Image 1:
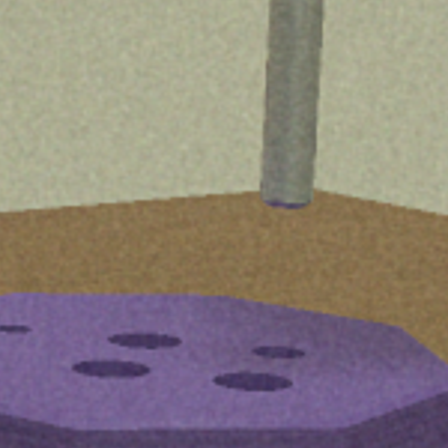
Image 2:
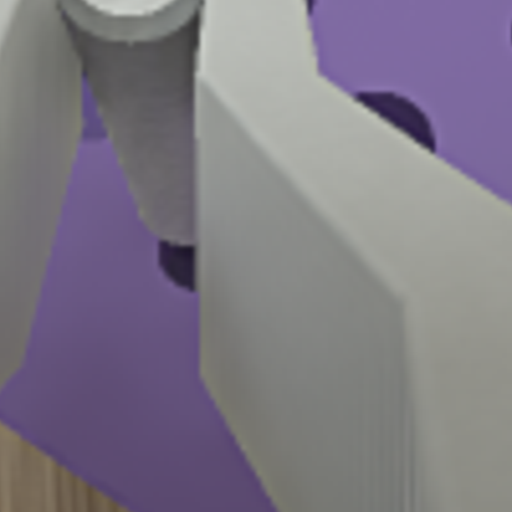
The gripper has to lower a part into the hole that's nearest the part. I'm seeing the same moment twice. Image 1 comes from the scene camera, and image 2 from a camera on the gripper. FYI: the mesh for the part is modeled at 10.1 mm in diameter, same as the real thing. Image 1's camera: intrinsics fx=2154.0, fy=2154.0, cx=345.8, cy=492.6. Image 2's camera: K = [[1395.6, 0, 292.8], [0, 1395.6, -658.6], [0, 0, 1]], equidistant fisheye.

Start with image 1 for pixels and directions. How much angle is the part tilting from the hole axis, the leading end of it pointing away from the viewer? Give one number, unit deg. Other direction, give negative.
0

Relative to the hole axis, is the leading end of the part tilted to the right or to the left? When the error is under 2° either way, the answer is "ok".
ok
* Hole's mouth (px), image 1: (278, 352)
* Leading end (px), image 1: (286, 205)
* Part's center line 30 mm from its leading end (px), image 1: (294, 44)
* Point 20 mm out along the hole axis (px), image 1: (283, 249)
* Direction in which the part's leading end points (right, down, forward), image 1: [-0.06, 0.96, 0.27]
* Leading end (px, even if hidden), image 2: (186, 202)
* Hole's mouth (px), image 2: (200, 252)
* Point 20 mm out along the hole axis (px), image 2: (192, 219)
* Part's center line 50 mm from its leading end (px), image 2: (151, 56)
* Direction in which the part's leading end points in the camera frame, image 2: [-0.01, 0.74, 0.67]
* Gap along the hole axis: 28.4 mm
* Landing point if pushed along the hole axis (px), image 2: (199, 251)
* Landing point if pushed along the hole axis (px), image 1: (278, 352)
